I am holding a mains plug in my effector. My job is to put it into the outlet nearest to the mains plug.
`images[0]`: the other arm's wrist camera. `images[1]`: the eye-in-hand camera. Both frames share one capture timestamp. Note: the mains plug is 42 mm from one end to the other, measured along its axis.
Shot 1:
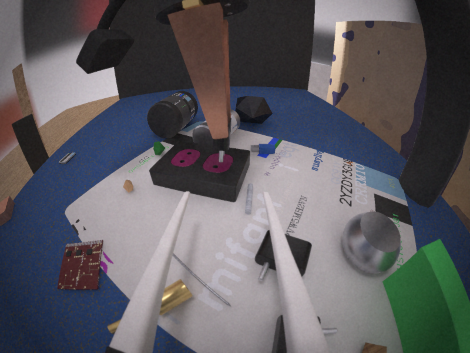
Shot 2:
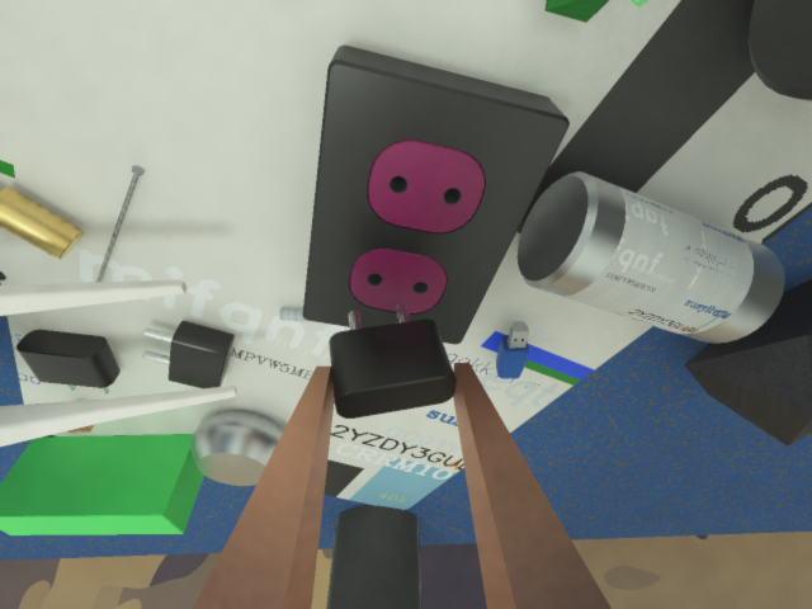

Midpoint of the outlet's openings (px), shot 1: (218, 162)
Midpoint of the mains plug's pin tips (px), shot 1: (221, 158)
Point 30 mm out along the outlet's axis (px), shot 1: (217, 138)
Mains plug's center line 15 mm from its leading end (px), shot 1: (222, 145)
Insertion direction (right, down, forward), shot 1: [-0.01, 0.79, 0.61]
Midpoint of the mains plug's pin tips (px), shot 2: (377, 310)
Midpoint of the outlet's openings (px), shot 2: (397, 283)
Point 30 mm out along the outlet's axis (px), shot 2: (397, 337)
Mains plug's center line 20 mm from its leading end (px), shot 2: (385, 348)
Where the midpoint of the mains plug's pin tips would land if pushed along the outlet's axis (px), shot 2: (378, 293)
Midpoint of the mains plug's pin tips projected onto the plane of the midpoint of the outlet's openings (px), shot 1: (222, 166)
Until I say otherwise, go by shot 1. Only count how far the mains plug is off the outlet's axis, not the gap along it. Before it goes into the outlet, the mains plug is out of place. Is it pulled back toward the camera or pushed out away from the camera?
Pulled back
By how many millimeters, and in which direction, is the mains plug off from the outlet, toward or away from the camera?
9 mm toward the camera
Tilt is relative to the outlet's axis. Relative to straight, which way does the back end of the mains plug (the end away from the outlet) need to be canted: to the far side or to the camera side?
Camera side
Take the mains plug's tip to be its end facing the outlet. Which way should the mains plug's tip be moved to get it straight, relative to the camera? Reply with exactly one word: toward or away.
away
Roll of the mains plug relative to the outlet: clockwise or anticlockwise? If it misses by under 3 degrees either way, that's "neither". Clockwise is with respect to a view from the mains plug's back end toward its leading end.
Anticlockwise
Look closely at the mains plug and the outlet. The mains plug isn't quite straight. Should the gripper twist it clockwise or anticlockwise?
clockwise
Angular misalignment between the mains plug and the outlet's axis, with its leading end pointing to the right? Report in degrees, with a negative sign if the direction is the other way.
-3
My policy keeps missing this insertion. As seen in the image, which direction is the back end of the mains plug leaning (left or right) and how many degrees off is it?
Right, 3 degrees
